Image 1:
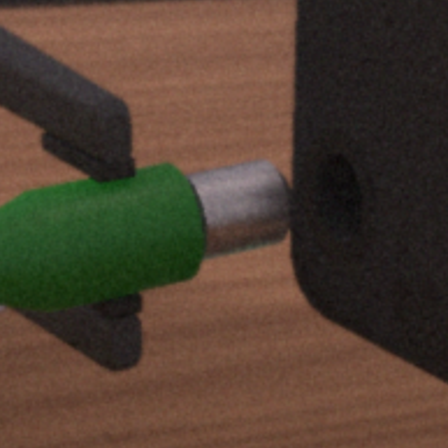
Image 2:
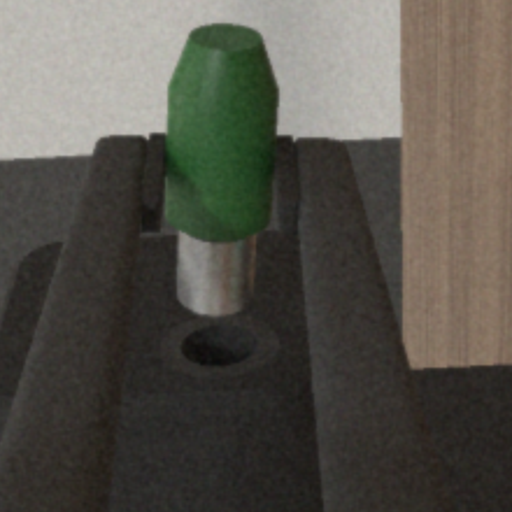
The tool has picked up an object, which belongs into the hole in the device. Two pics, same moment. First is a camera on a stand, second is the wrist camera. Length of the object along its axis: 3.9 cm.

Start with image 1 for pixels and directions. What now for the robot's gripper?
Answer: Swing the object's tail end 5° toward the top of the picture and 4° to the near side, pivoting on its tip. Shift the object 0.5 mm toward the bottom of the picture and 1.3 mm to the near side. Then guide it straight in.
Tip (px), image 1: [280, 199]
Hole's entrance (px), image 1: [338, 196]
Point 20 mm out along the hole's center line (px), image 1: [195, 213]
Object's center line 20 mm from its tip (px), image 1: [131, 231]
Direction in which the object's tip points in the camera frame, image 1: [0.91, -0.11, 0.41]
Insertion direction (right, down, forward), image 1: [0.89, -0.01, 0.46]
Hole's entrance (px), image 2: [219, 345]
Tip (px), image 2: [214, 303]
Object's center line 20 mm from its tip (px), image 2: [220, 172]
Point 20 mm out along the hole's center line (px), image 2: [209, 216]
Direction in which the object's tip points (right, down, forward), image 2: [-0.03, 0.90, 0.42]
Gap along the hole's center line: 7.5 mm
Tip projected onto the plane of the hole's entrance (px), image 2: [218, 351]
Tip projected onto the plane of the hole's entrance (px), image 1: [332, 193]
